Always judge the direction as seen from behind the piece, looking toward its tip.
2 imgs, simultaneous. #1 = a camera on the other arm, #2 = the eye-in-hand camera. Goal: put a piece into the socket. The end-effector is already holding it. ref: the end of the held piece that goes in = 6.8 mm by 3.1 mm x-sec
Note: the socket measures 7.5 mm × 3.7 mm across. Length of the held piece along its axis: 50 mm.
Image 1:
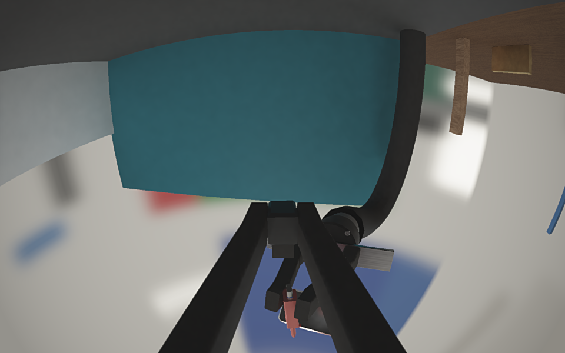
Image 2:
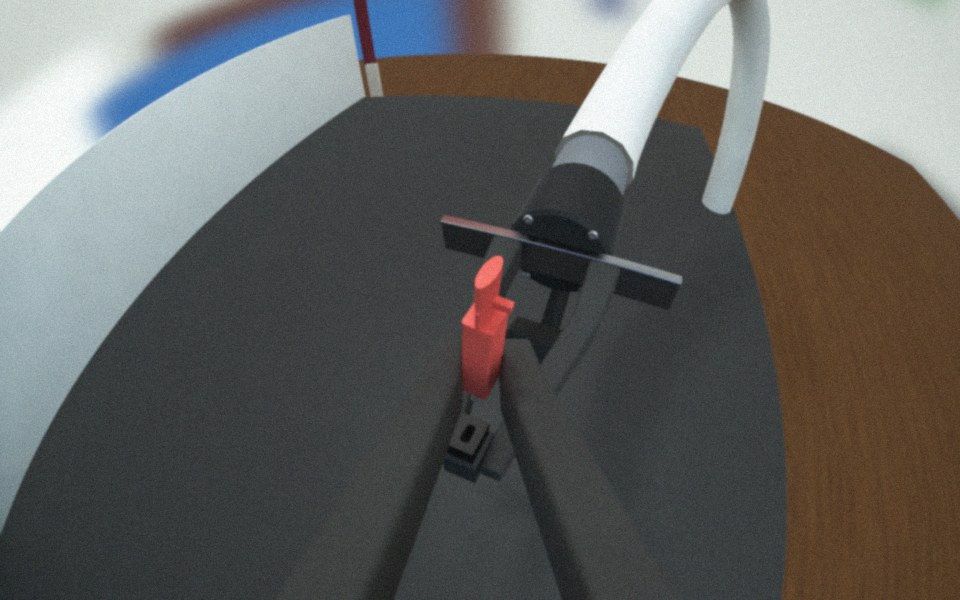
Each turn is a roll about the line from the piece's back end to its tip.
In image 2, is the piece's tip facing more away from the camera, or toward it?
away

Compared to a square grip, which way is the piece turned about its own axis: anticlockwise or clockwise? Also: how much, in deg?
clockwise, 26°

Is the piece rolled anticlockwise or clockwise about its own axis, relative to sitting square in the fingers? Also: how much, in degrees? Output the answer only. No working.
clockwise, 26°

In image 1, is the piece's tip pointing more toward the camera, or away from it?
toward
